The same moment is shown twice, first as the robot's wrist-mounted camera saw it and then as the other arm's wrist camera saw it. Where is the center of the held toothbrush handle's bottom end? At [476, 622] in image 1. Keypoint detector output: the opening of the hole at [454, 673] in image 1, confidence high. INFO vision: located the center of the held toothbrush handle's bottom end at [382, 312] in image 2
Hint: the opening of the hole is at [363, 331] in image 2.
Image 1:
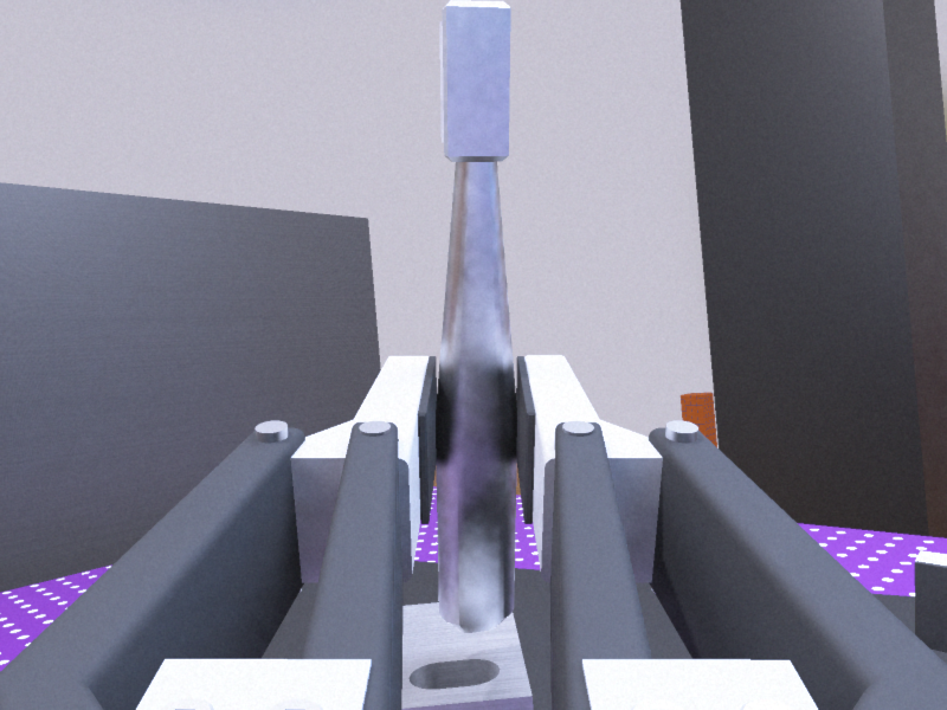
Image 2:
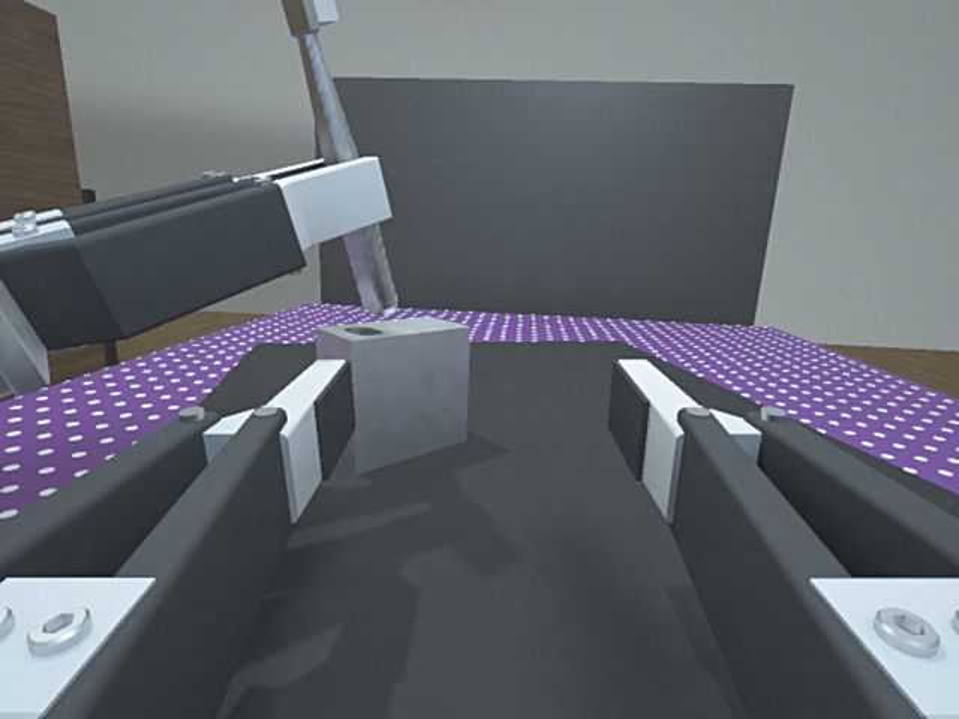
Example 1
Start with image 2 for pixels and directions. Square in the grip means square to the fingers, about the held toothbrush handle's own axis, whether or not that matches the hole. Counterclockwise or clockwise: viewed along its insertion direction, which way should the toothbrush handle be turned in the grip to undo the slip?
It should be turned clockwise in the grip.

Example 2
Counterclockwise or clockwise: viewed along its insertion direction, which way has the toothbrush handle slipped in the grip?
It has slipped counterclockwise in the grip.

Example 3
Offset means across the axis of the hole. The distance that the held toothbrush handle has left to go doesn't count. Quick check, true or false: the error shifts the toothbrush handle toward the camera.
True

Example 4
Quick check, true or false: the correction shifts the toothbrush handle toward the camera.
False

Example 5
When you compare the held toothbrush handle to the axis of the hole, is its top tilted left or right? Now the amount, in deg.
left, 13.9 degrees

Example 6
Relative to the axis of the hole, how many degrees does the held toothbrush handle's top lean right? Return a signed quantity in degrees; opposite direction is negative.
-13.9

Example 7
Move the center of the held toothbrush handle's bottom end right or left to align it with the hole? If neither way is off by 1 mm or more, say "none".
left

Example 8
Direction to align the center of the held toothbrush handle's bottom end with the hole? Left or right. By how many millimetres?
left, 8.1 mm

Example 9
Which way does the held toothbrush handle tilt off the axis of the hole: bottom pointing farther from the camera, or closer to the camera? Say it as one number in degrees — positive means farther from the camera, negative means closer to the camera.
+13.1

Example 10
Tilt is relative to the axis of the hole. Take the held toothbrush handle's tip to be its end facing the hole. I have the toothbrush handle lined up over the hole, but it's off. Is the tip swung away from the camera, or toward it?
Away from the camera.

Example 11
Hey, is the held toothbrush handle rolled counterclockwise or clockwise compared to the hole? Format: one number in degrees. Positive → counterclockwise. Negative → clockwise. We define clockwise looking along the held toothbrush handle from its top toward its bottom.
+9.5

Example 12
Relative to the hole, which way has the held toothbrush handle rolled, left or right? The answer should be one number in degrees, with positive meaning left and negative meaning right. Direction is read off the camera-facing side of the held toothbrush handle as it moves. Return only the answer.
-9.5

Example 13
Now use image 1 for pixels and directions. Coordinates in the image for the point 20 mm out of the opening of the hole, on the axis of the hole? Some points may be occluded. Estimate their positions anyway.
[446, 580]

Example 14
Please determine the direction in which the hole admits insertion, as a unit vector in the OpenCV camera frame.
[0.08, 1.00, 0.00]

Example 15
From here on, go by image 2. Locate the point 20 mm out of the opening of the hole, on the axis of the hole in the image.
[362, 283]

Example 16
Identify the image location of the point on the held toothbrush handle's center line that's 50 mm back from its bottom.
[349, 191]

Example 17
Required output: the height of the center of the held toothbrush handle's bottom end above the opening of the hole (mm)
8.2 mm

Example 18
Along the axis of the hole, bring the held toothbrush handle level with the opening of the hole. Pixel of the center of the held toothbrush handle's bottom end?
[382, 331]

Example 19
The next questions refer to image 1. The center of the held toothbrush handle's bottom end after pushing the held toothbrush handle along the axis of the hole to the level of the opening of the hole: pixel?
[479, 659]

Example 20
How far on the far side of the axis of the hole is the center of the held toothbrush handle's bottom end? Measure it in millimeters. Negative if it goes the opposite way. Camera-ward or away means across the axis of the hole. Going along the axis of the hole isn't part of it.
+6.0

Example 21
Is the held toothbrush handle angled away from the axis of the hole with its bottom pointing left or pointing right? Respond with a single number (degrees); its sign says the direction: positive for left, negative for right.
+3.6
